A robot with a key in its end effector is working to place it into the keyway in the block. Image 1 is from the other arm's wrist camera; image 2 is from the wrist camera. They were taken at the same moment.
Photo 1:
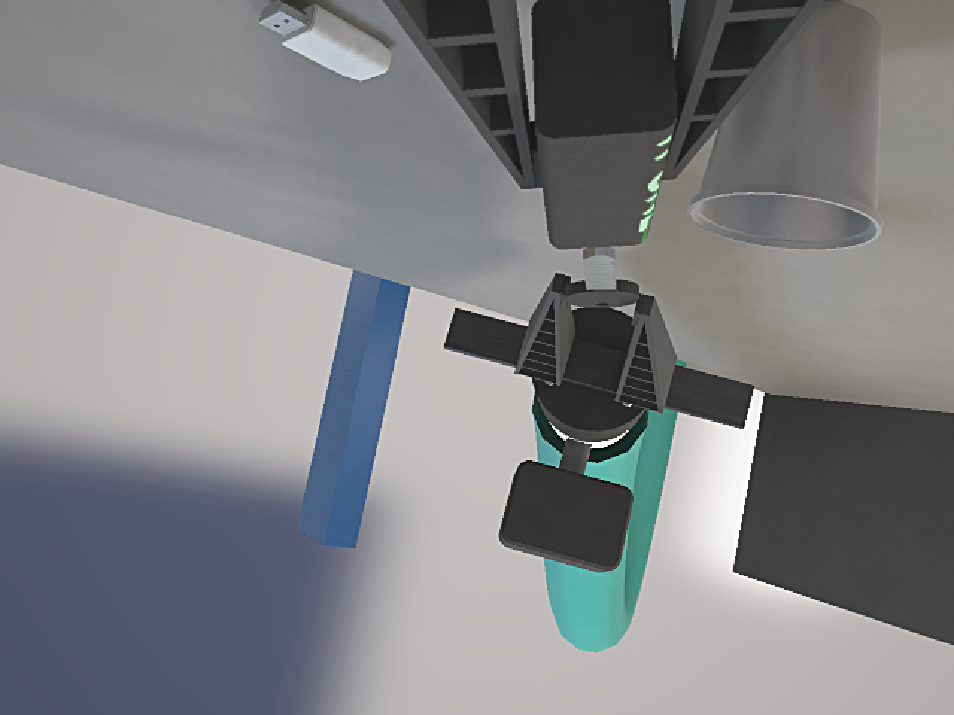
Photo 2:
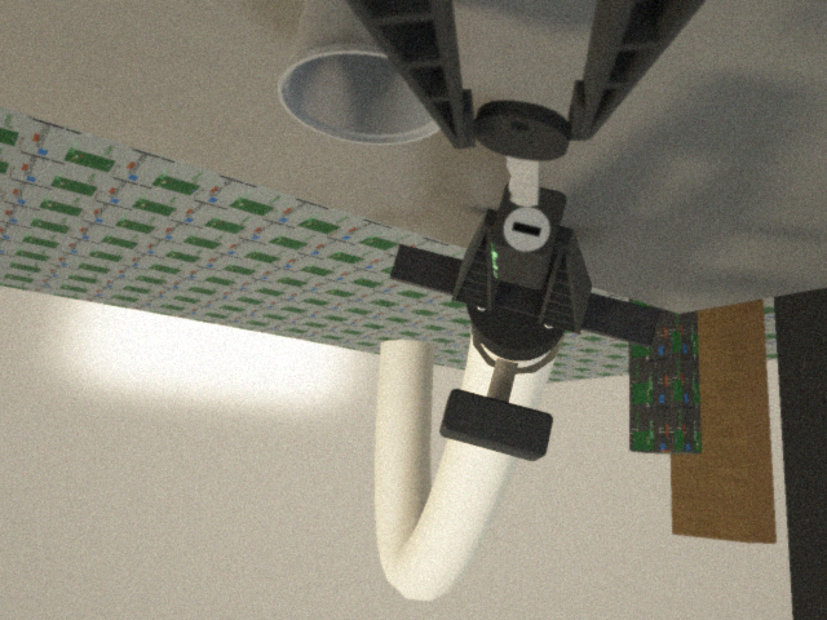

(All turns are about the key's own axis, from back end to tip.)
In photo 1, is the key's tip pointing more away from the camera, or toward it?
Toward
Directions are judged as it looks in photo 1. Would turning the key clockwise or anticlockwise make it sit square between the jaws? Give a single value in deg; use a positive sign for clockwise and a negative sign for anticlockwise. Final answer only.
15
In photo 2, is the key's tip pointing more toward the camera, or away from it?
Away
